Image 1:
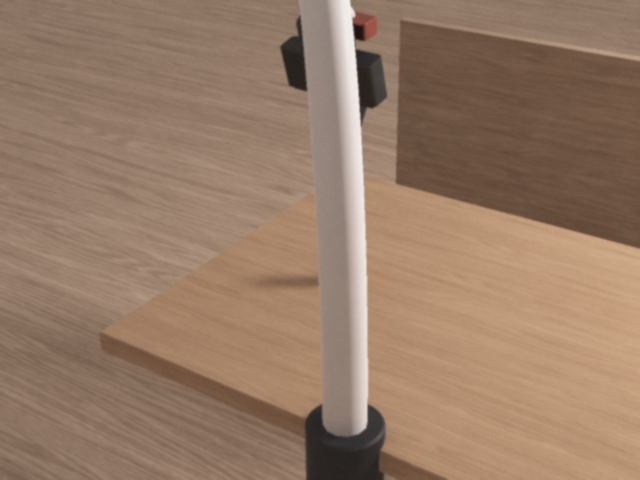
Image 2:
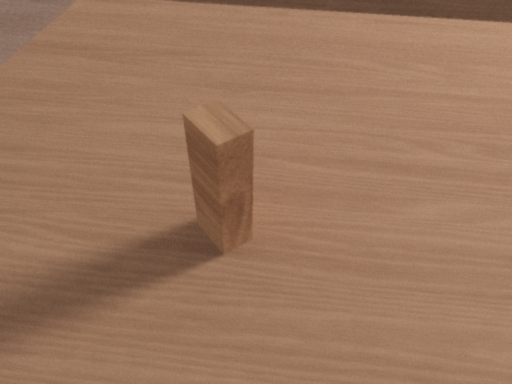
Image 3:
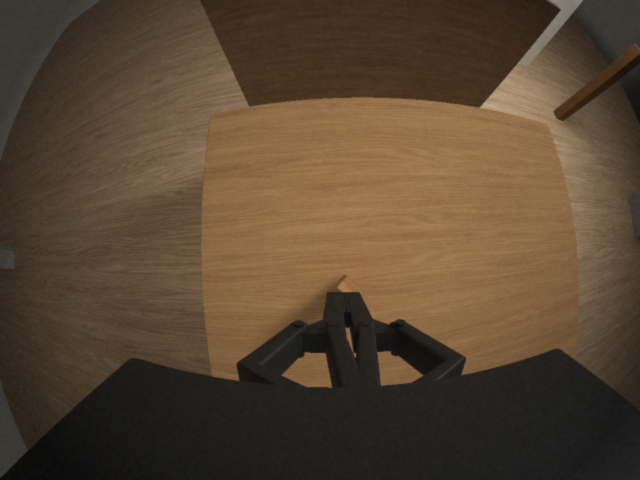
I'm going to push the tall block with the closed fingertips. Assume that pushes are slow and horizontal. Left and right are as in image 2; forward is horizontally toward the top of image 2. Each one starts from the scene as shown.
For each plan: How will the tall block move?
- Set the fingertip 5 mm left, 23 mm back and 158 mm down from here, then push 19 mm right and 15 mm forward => It starts to tip over.
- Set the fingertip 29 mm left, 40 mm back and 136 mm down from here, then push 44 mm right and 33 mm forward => It starts to tip over.
